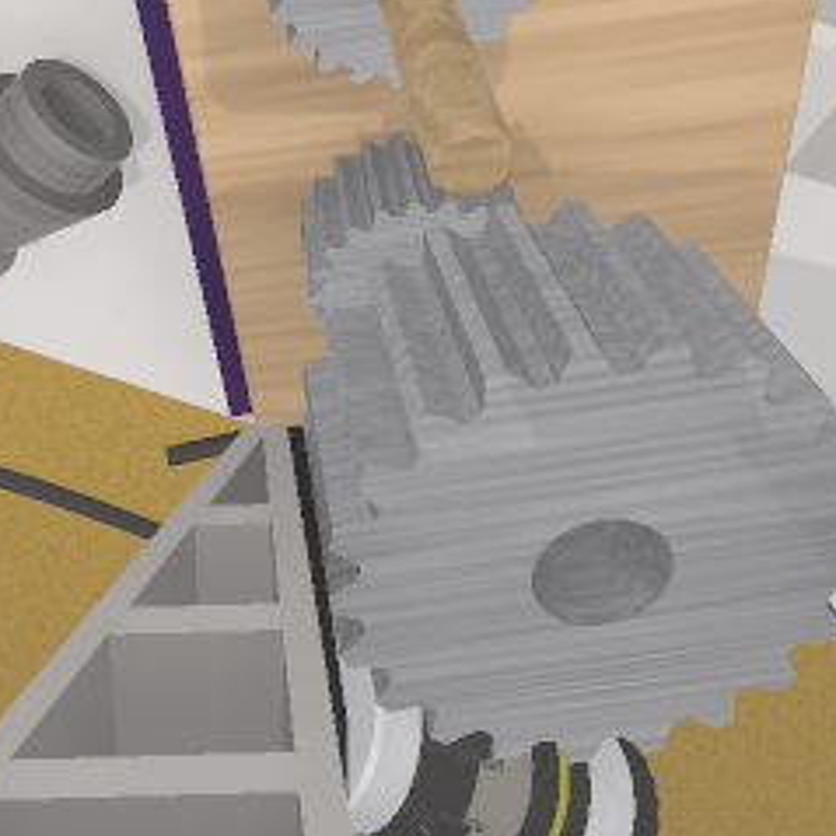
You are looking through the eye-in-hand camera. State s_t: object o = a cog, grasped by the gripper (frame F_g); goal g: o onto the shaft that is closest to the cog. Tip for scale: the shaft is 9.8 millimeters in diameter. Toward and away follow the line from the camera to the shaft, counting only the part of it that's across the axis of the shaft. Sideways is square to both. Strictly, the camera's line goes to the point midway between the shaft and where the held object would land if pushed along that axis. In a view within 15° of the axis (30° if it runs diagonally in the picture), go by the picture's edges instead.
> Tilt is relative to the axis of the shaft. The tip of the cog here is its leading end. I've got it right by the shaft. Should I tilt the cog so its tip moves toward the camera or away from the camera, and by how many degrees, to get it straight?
Tip toward the camera, 11°
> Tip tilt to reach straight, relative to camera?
11° toward the camera.
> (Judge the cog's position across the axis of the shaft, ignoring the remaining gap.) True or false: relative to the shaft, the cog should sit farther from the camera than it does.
False
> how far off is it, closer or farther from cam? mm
farther, 7.5 mm
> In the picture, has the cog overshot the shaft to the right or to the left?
It has overshot to the left.
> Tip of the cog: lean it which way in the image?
Right
